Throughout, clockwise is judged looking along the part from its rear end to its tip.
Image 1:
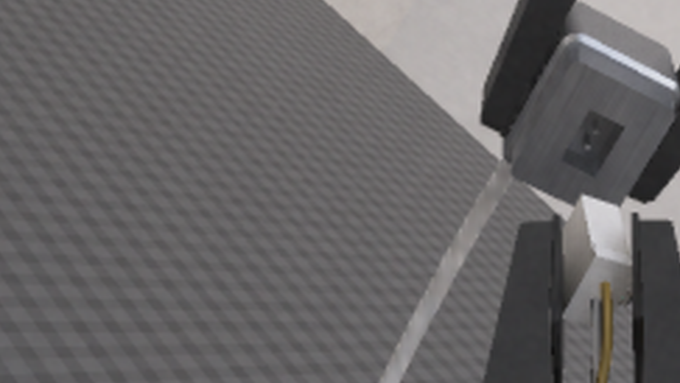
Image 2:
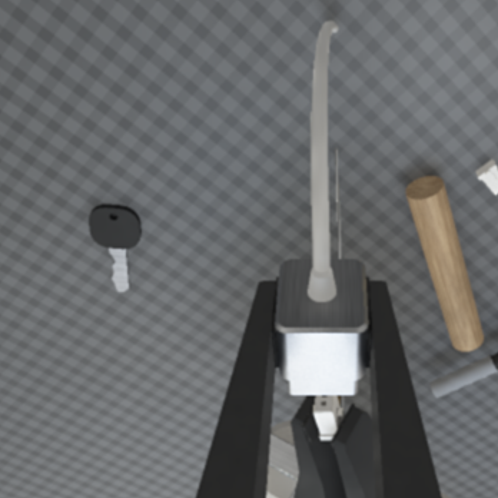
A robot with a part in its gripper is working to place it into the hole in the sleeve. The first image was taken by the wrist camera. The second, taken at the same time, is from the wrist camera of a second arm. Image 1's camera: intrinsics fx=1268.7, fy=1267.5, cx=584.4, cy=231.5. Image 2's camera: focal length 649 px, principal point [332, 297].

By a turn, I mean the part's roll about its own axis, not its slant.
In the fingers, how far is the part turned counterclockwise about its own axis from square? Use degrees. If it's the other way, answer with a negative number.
-27

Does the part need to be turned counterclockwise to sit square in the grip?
Yes
